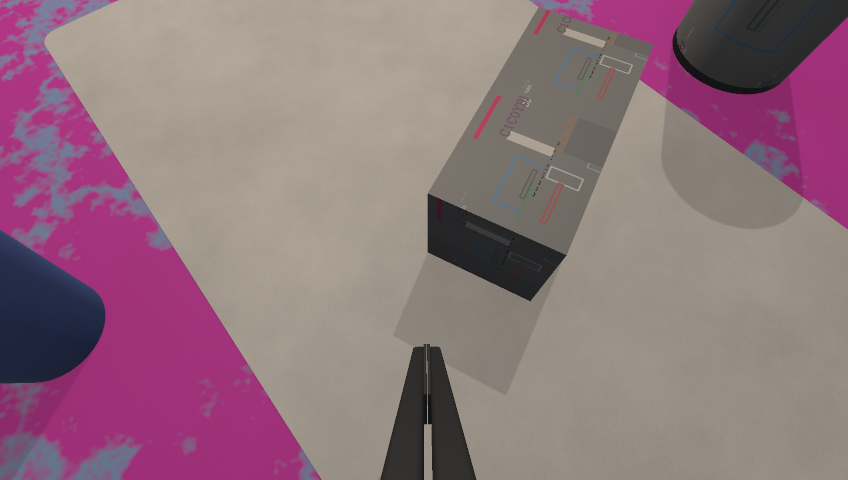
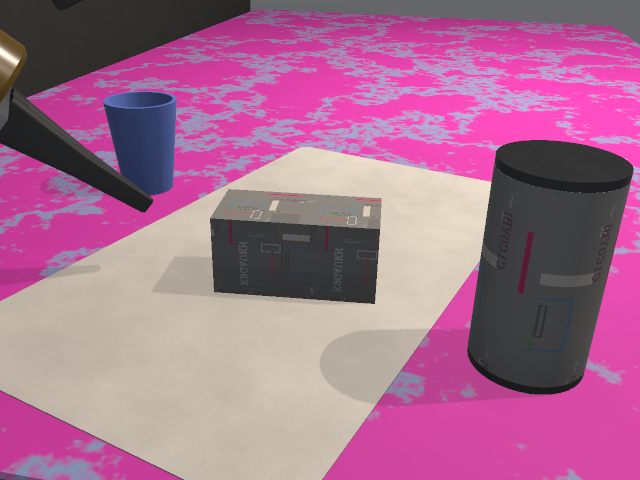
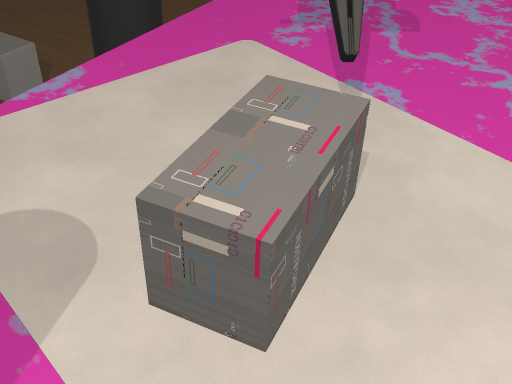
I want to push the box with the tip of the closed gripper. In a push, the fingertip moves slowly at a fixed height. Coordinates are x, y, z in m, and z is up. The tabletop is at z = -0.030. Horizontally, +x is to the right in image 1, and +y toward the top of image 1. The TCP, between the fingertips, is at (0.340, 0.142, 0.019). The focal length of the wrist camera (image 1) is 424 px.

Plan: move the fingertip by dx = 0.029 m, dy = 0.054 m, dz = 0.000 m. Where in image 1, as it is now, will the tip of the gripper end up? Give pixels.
(505, 205)

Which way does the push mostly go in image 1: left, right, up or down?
up

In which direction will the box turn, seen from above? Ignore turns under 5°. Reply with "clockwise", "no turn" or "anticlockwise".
no turn

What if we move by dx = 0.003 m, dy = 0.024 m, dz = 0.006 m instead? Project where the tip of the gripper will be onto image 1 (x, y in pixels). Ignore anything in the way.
(435, 280)

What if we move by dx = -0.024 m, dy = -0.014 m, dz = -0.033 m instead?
(361, 410)

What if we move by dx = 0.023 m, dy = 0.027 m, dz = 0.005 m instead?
(496, 271)

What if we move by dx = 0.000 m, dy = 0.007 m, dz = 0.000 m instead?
(426, 335)
